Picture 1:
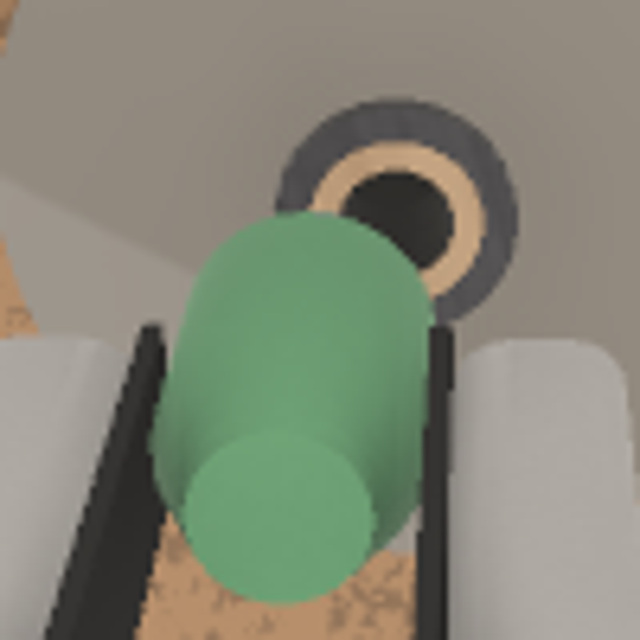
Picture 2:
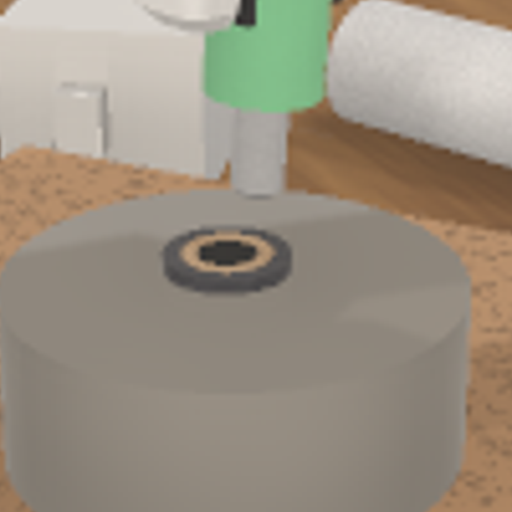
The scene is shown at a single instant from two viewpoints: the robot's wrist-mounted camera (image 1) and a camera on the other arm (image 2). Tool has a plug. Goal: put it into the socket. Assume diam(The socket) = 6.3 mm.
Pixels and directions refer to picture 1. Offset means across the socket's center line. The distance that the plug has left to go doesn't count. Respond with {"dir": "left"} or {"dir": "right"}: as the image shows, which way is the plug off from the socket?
{"dir": "left"}
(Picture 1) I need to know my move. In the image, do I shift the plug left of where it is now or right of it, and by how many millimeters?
Right of it, 3.9 mm
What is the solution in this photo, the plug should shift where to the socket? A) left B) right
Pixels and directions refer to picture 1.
B
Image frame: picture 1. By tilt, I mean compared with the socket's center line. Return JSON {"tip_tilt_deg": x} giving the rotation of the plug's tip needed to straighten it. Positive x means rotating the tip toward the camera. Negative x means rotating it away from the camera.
{"tip_tilt_deg": 2}
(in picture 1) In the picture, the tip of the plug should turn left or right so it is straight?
left
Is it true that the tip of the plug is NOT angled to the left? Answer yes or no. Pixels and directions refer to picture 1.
yes
